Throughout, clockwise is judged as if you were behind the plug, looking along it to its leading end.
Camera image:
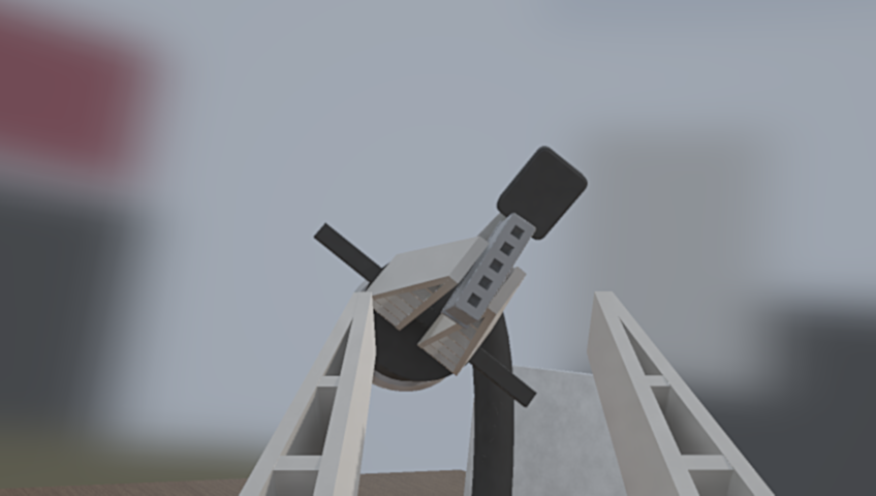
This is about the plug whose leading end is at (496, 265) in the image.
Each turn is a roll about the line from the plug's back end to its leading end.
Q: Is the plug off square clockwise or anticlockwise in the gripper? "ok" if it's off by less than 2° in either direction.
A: clockwise
